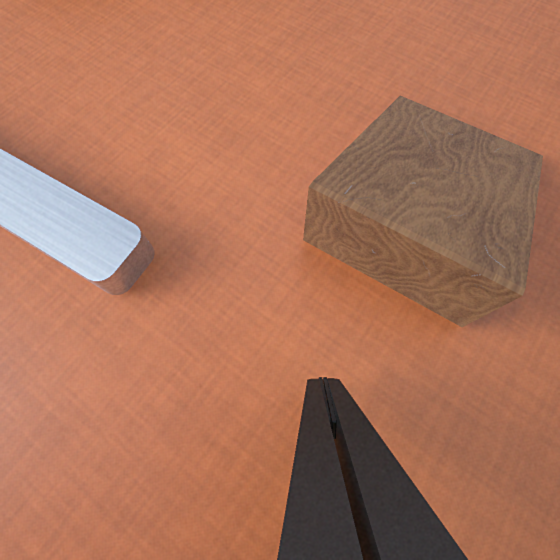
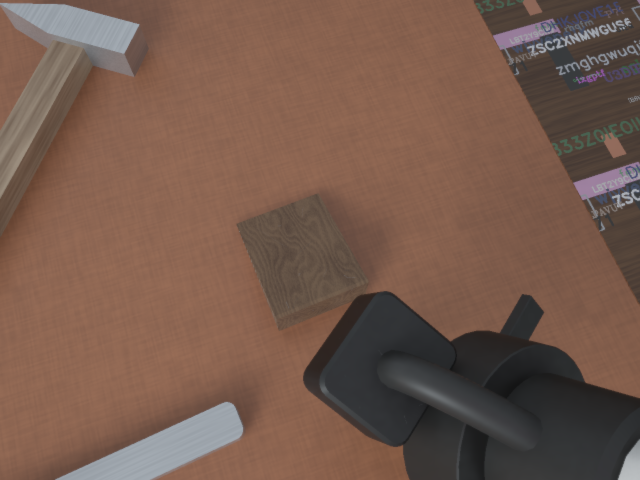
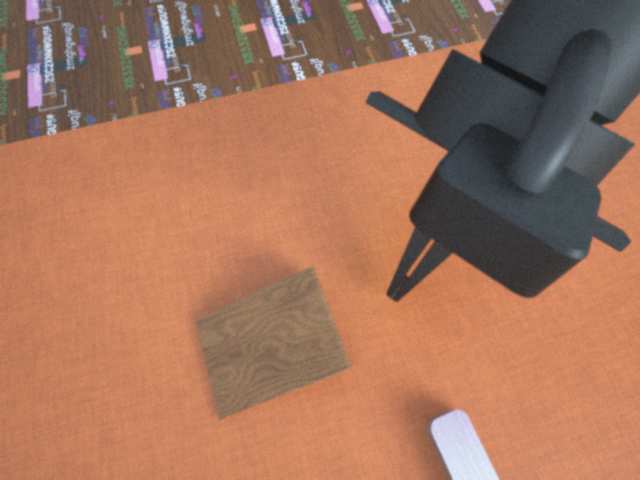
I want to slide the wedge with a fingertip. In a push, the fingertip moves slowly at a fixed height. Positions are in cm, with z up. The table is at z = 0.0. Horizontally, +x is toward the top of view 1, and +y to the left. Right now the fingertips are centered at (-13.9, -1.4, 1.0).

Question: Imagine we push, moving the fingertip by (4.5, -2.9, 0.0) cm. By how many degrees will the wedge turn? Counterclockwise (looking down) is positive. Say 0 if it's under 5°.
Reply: 0
